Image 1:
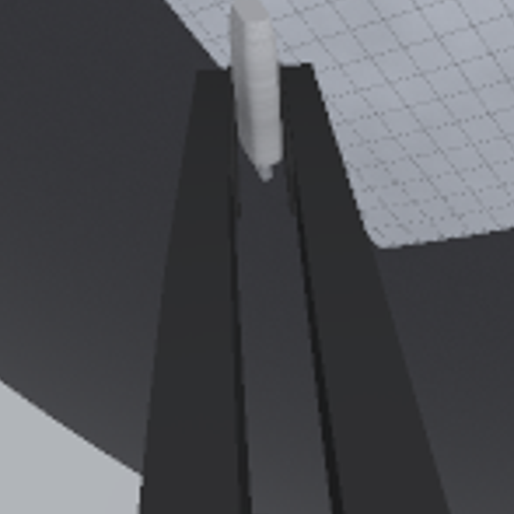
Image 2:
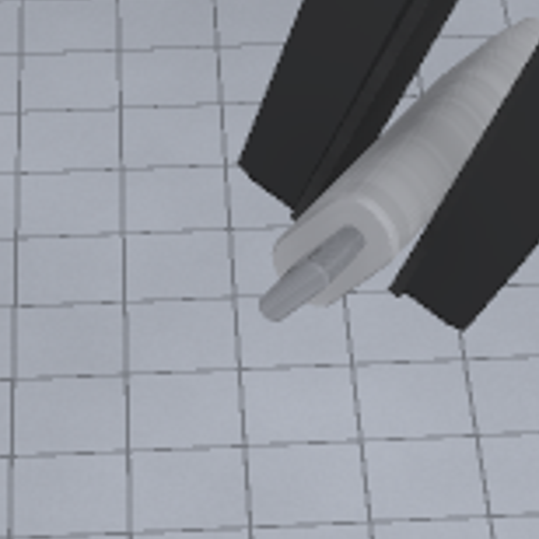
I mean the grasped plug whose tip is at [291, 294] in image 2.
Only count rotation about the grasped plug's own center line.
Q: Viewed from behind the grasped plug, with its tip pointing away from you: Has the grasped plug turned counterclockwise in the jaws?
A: yes
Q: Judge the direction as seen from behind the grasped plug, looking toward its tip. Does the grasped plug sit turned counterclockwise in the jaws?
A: yes
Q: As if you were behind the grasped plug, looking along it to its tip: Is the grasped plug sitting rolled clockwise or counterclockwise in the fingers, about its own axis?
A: counterclockwise
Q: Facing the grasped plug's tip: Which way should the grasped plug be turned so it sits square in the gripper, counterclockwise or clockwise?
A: counterclockwise
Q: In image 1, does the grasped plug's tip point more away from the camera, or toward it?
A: away
